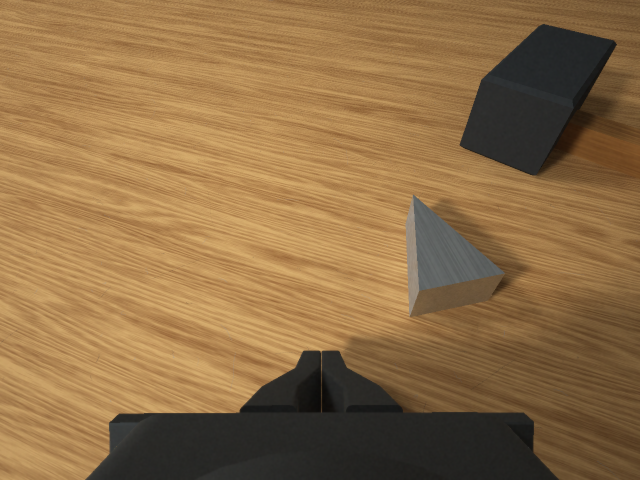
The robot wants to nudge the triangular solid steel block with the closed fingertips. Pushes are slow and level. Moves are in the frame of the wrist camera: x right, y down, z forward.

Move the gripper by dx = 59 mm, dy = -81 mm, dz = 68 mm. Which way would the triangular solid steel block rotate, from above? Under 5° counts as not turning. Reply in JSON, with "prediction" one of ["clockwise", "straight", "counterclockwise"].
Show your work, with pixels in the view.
The push goes from [321, 375] to [417, 201].
In the view, it goes mostly up.
The center of mass is at [438, 263].
The push's line passes left of the center of mass.
Pushing up, left of the center of mass, turns it clockwise.
Answer: {"prediction": "clockwise"}
